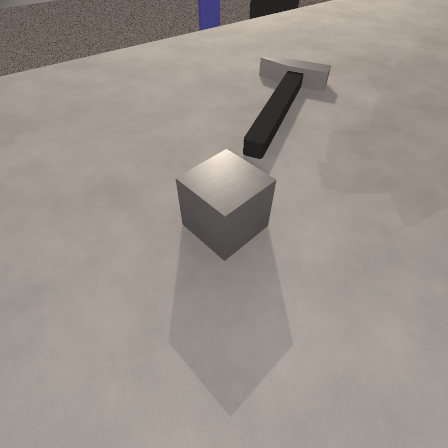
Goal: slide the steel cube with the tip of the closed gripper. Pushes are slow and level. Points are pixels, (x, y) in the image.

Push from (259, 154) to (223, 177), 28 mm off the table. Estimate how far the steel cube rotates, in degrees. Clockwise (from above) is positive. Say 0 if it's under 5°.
-26
